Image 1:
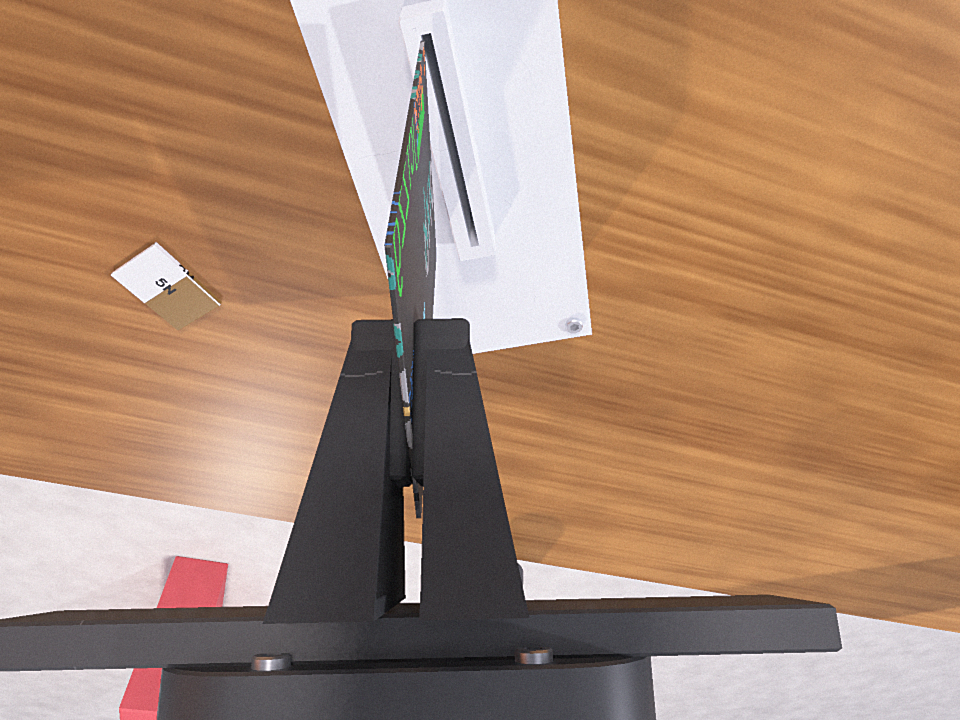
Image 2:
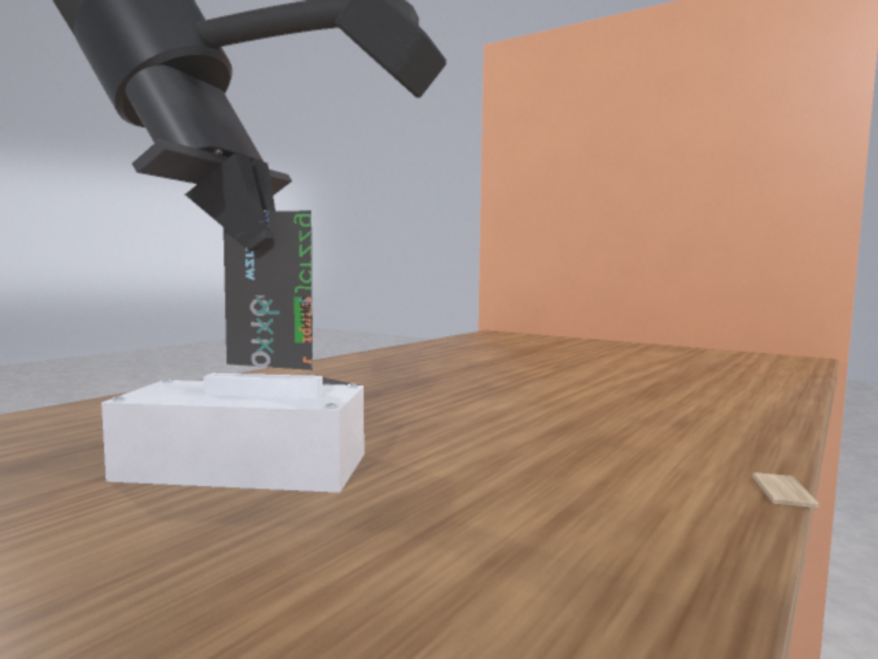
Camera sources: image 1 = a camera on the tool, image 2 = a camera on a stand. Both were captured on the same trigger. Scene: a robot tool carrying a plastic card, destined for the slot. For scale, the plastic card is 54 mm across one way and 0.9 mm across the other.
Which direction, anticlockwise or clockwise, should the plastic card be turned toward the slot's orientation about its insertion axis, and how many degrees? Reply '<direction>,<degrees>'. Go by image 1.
anticlockwise,11
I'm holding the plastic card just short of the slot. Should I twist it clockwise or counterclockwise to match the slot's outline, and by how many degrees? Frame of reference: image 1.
Counterclockwise, 11 degrees.
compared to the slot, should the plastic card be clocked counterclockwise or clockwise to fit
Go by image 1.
counterclockwise
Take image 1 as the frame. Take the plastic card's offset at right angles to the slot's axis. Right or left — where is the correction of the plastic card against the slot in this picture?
Right
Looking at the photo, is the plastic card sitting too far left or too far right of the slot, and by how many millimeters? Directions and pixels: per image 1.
Too far left, 6 mm
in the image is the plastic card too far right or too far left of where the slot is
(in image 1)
too far left
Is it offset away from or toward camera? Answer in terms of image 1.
Away
